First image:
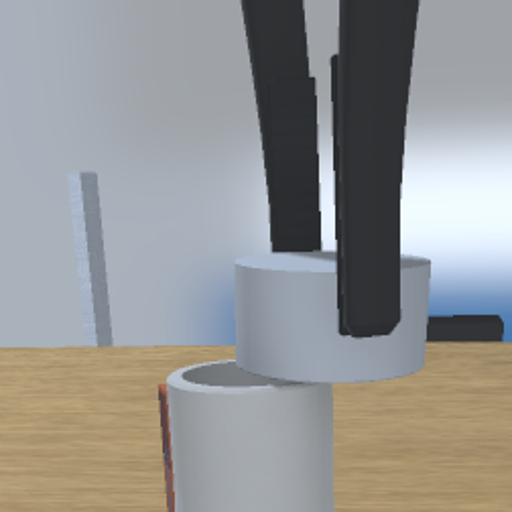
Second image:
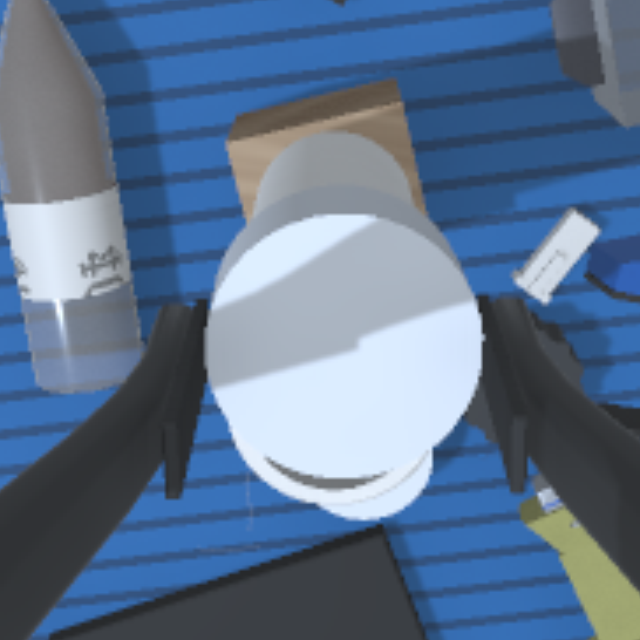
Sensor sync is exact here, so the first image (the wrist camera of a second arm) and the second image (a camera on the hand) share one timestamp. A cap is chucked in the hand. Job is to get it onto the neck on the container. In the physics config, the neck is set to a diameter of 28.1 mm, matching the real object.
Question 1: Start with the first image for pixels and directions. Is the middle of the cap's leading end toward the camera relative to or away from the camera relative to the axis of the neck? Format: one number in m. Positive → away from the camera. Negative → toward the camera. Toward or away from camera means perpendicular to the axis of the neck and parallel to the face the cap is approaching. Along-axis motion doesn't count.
0.003
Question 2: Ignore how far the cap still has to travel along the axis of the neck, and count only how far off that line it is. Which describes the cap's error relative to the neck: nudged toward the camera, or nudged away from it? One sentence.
It's nudged away from the camera.
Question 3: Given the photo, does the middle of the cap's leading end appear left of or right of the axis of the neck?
Right
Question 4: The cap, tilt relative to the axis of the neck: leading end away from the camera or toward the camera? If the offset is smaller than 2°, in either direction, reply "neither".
neither
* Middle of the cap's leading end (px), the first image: (329, 363)
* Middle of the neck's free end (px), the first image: (249, 372)
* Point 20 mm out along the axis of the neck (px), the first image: (244, 247)
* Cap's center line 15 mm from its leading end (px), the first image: (331, 271)
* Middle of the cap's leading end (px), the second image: (339, 309)
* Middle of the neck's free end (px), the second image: (334, 409)
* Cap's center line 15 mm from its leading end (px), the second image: (344, 345)
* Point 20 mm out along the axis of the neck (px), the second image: (334, 473)
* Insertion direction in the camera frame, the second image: [0.00, -0.33, 0.94]
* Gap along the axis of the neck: 0.001 m
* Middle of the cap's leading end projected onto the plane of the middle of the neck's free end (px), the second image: (339, 307)
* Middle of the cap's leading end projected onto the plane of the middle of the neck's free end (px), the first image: (329, 367)
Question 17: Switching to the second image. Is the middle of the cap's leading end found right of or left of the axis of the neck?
Right
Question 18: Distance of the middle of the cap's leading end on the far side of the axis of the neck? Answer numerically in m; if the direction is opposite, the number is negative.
-0.014
